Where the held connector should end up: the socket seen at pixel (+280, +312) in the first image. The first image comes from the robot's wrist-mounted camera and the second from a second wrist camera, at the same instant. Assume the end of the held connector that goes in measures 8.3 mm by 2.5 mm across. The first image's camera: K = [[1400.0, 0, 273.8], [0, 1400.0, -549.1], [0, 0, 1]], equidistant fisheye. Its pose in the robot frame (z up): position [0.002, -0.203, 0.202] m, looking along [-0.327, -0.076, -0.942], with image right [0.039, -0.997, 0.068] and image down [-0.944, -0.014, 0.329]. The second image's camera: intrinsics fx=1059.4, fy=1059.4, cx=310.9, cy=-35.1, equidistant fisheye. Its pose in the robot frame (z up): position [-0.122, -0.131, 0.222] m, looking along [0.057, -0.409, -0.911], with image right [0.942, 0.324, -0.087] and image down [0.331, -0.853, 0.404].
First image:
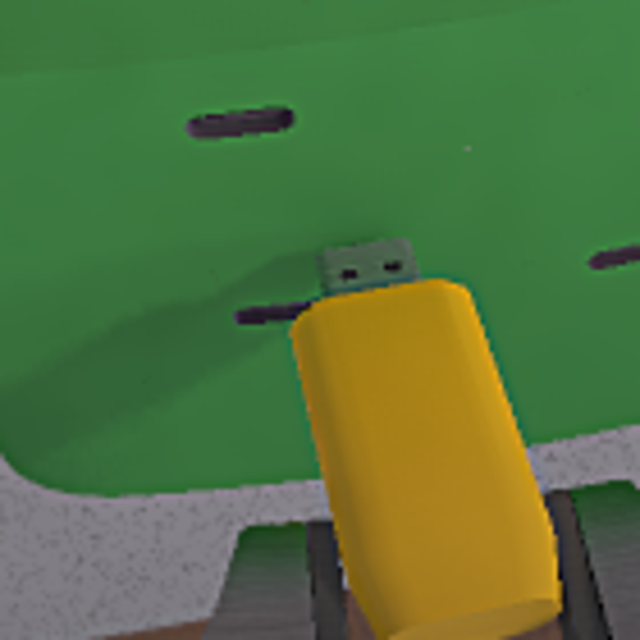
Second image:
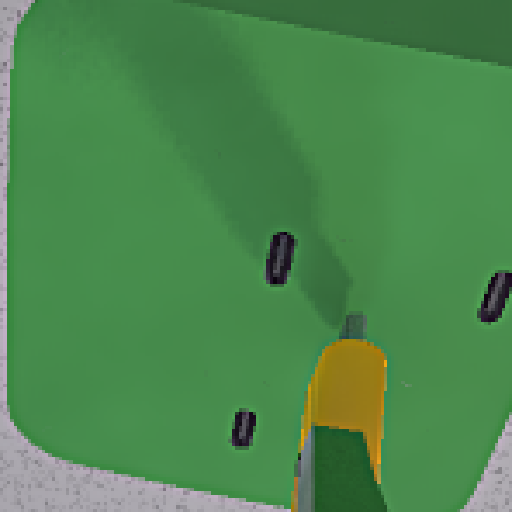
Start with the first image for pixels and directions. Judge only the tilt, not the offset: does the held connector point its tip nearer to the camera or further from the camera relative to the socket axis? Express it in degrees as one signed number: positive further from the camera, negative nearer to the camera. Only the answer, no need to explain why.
0
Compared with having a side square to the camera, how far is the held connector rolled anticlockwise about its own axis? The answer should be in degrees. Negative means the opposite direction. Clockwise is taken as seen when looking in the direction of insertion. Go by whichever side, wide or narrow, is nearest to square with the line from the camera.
-9
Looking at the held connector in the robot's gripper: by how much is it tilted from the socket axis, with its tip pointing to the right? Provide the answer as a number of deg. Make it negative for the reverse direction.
-5
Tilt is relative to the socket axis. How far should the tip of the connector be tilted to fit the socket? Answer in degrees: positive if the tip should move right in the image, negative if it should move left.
+5°
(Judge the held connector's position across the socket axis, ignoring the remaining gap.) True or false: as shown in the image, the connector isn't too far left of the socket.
True
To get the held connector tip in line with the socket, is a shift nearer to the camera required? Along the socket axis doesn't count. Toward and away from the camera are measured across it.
no
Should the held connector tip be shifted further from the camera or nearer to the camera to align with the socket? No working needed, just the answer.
further
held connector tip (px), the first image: (362, 250)
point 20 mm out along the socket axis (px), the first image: (297, 496)
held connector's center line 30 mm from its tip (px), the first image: (448, 547)
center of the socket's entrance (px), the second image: (279, 259)
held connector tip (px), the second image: (350, 332)
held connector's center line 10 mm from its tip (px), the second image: (344, 394)
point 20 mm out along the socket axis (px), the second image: (258, 377)
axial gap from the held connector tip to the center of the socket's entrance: 2 mm
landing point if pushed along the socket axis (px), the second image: (351, 322)
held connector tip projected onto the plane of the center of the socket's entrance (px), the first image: (360, 234)
